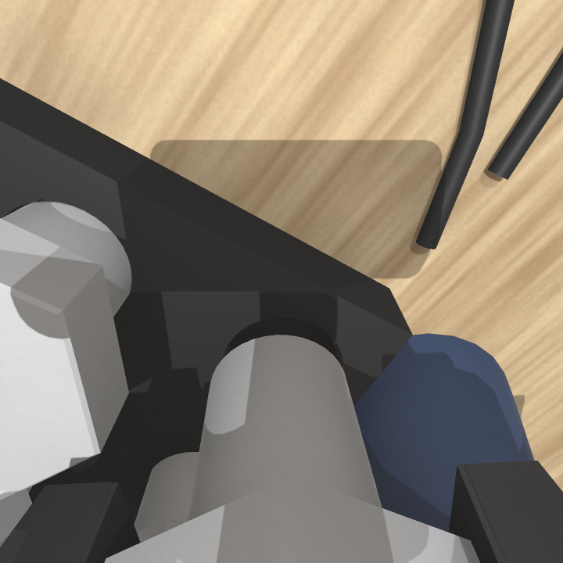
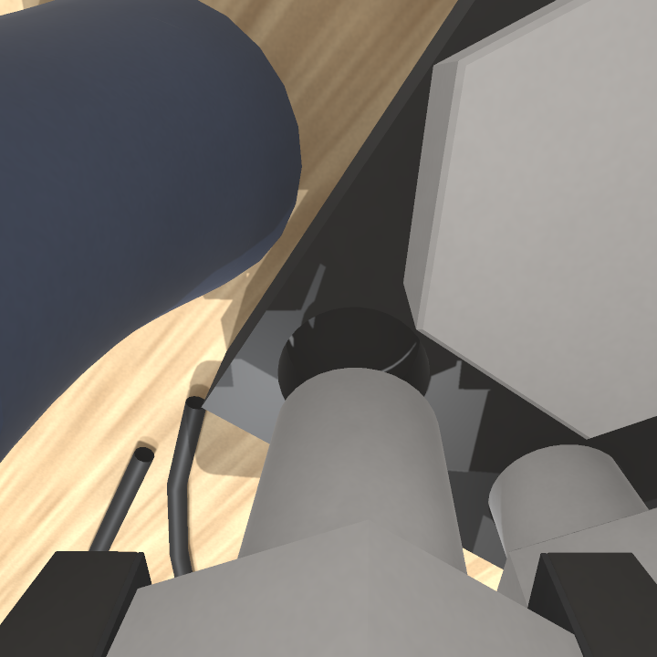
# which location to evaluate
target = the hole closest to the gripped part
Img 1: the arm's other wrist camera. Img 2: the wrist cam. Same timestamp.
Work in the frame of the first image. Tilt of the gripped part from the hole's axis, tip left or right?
Left
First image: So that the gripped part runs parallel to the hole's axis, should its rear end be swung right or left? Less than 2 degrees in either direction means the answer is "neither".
Left
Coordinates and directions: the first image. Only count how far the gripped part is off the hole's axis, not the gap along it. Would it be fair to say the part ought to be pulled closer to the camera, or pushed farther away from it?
pushed
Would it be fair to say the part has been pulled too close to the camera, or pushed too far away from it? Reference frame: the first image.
pulled
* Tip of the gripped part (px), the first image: (278, 393)
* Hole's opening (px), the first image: (282, 370)
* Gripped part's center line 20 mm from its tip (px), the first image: (283, 481)
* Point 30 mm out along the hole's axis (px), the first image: (283, 487)
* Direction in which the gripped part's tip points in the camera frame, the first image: [-0.05, -0.44, 0.90]
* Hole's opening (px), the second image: (353, 376)
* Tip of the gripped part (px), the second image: (356, 438)
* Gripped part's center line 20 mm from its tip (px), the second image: (352, 540)
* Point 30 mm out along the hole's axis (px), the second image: (355, 502)
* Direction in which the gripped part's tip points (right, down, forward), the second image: [0.07, -0.44, 0.89]
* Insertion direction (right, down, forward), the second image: [0.03, -0.44, 0.90]
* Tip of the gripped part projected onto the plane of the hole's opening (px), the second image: (355, 396)
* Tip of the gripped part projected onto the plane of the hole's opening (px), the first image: (279, 355)
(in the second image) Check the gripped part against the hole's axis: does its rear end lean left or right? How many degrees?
2 degrees left
